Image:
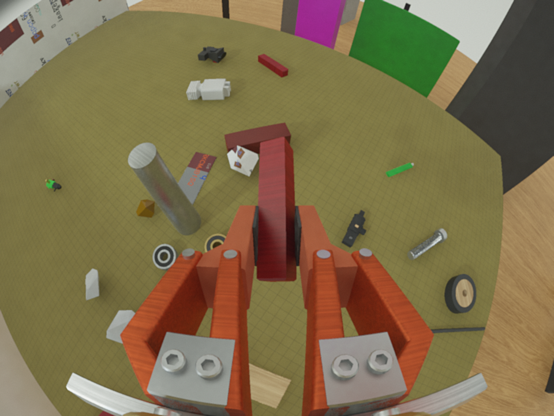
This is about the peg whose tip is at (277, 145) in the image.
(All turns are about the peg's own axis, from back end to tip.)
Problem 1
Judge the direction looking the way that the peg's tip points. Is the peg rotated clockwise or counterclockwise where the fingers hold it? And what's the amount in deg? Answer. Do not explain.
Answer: counterclockwise, 23°

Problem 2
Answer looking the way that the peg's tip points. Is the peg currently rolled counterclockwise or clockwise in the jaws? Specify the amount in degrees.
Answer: counterclockwise, 23°

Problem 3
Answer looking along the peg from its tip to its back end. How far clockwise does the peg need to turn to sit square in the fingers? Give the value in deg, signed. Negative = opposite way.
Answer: -23
